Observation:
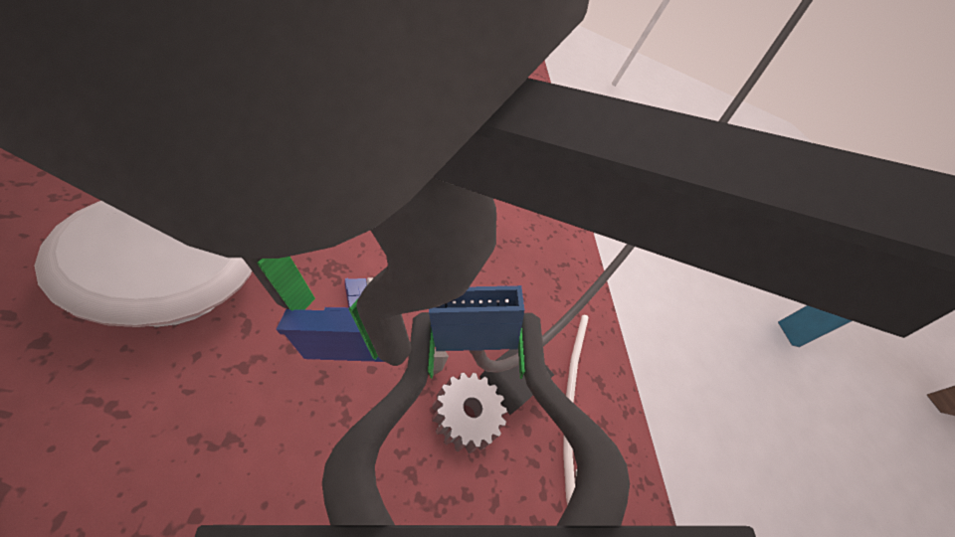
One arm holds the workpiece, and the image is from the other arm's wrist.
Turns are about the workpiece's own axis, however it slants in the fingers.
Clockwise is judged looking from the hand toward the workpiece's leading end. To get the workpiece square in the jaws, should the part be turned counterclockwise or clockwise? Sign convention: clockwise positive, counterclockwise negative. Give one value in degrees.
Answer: 24
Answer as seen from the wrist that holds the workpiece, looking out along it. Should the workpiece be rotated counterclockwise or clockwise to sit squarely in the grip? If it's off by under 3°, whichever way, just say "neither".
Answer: clockwise
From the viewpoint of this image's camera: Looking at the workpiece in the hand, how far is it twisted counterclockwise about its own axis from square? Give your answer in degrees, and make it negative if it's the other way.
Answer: 24
